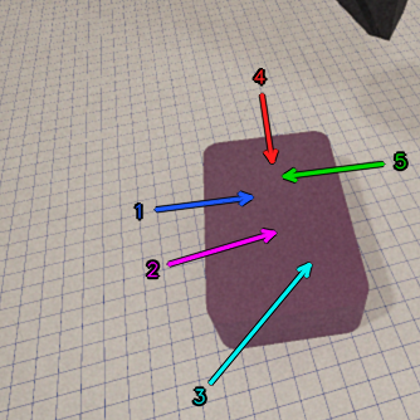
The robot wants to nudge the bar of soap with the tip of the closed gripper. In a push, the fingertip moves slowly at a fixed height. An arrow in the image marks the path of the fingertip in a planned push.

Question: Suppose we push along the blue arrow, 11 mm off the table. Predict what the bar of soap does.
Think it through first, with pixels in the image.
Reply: The push goes from [156, 209] to [250, 197].
In the image, it goes mostly right.
The center of mass is at [278, 230].
The push's line passes above the center of mass.
Pushing right, above the center of mass, turns it clockwise.
Answer: It slides, and turns clockwise by about 20° (seen from above).
